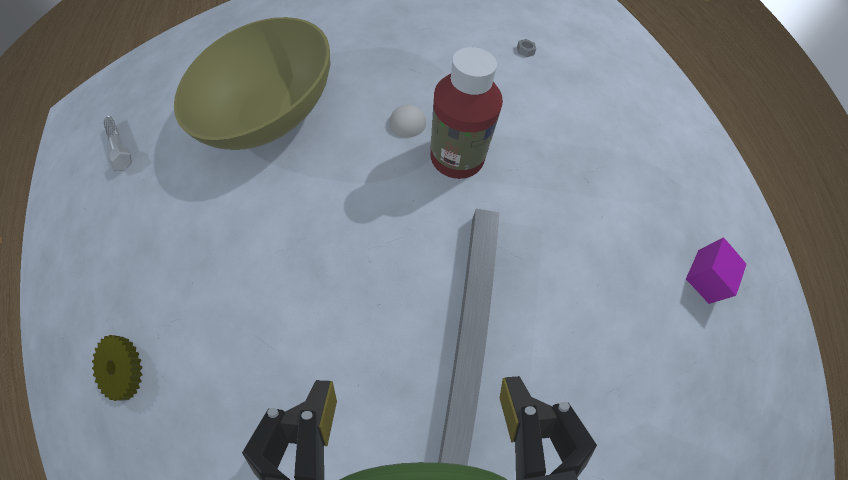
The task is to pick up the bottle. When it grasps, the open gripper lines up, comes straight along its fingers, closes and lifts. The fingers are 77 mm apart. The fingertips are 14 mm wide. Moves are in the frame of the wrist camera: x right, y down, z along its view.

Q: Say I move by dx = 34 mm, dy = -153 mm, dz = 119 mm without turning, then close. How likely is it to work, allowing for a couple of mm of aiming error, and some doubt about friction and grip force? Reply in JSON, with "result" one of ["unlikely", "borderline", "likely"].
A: {"result": "likely"}

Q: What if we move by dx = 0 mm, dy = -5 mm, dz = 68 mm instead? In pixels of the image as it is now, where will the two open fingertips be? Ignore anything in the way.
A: (359, 342) and (479, 339)

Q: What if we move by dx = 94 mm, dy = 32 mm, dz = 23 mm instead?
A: (519, 425) and (635, 404)

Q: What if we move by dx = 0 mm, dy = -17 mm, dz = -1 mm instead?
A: (332, 358) and (503, 355)

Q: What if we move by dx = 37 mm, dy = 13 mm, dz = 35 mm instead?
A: (417, 390) and (549, 381)

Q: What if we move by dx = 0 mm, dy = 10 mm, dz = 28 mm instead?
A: (348, 387) and (489, 384)

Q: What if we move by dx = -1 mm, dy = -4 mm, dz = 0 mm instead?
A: (331, 384) and (498, 381)

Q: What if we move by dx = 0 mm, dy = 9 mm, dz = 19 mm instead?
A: (344, 391) and (492, 388)
